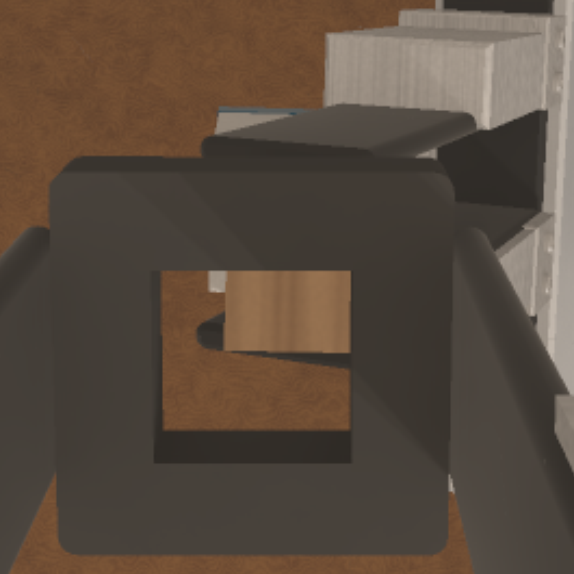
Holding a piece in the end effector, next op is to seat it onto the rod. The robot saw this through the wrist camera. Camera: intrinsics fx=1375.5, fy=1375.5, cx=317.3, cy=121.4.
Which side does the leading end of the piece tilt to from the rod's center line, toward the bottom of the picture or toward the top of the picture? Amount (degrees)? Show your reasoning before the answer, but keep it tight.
Leading end at (256, 340)
10 mm back along its center line: (251, 374)
If it were straight, that would be at (256, 371)
The difference has a component of 3.4 px toward the bottom of the picture
At about 10.82 px/mm, that's 3.4 / 10.82 = 0.3 mm
Its tail end leans asin(0.3 / 10) = 2° that way, so its leading end points toward the top of the picture
Answer: up, 2°

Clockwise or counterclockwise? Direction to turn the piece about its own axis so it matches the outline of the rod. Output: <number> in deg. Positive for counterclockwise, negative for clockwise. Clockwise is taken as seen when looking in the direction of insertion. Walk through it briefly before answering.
Across its leading end, its midline runs from (68, 339) to (442, 340)
Matched to the rod, that would run from (68, 334) to (442, 346)
So it's rolled about 2° counterclockwise
Answer: -2

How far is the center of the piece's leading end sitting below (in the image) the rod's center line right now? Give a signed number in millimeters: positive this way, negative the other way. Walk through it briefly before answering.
Leading end at (256, 340), rod at (292, 287)
Gap along the axis ≈ 22.3 mm
Pushed straight on, it lands at (255, 285)
Its miss has a component of 1.5 px toward the top of the picture
Scale that way ≈ 8.65 px/mm
Offset = 1.5 / 8.65 = 0.2 mm
Answer: -0.2

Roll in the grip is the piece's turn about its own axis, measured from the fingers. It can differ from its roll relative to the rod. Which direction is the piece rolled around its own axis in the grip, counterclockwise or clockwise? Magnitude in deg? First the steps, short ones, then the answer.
Across its leading end, its midline runs from (68, 339) to (442, 340)
Square in the fingers, that would run from (68, 339) to (442, 340)
So it's rolled about 0°
Answer: 0°

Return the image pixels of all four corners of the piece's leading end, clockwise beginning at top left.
(64, 155), (446, 156), (439, 517), (73, 516)

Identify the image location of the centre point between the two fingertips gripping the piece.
(254, 348)

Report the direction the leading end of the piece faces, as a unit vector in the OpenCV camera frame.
[0.00, -0.15, 0.99]

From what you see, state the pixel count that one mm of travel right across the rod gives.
8.8
